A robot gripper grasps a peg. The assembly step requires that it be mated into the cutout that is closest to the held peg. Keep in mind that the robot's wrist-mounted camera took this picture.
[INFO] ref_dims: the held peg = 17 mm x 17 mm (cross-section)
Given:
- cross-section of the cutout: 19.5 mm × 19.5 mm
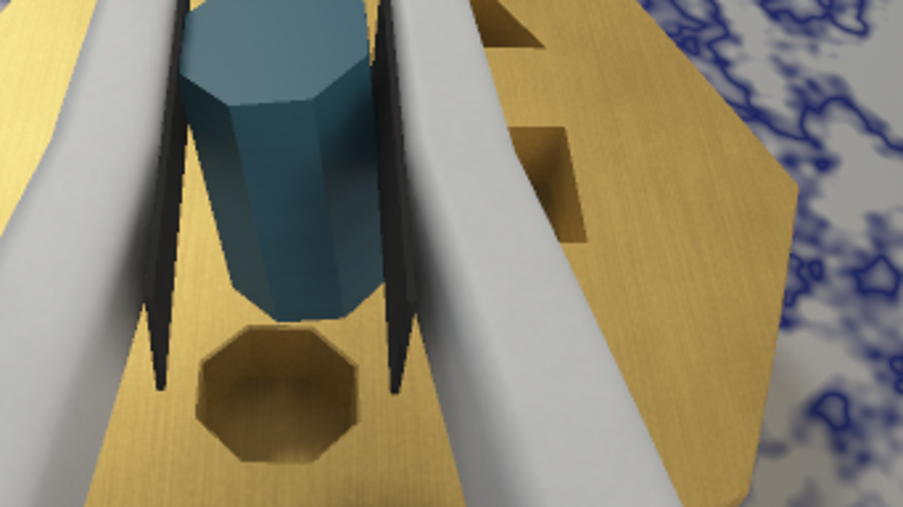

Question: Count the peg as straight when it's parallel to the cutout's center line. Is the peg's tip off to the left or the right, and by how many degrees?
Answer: The right, 8°

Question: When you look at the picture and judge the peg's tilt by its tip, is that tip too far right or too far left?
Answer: The tip is too far right.

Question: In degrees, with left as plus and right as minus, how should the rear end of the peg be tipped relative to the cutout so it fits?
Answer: -8°

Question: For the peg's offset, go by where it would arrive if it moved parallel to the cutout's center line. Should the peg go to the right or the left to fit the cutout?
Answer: It should go to the left.

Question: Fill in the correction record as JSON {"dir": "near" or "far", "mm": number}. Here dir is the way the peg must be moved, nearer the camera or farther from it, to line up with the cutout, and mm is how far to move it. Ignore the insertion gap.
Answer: {"dir": "near", "mm": 2.0}
